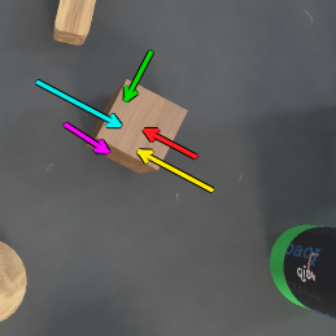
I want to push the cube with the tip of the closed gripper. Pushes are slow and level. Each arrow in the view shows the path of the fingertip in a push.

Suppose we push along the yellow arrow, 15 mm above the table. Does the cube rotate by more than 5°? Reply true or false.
true
